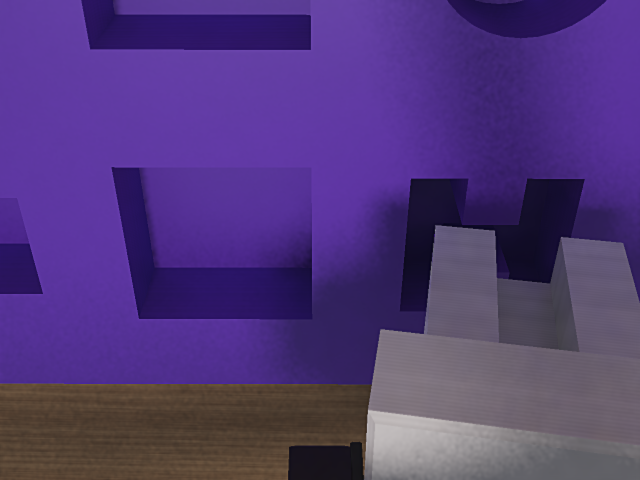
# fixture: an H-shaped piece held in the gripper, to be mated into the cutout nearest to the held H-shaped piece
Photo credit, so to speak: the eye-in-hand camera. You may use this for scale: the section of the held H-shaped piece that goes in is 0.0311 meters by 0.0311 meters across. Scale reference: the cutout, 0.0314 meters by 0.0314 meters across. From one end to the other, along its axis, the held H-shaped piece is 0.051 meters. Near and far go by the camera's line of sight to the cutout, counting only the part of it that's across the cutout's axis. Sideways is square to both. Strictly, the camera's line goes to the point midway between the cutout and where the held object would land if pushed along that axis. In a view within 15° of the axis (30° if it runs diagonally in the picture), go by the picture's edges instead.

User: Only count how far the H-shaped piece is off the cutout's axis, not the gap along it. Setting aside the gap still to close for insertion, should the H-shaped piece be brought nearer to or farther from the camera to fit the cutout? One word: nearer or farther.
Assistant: nearer
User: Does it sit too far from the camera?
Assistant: Yes.
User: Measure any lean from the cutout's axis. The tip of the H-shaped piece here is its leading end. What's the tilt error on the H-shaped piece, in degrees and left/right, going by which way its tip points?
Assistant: 9.2° right
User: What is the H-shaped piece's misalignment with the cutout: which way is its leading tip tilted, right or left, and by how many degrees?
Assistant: Right, 9.2 degrees
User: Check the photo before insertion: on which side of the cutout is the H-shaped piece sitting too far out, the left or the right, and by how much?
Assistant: The right, 1.9 mm
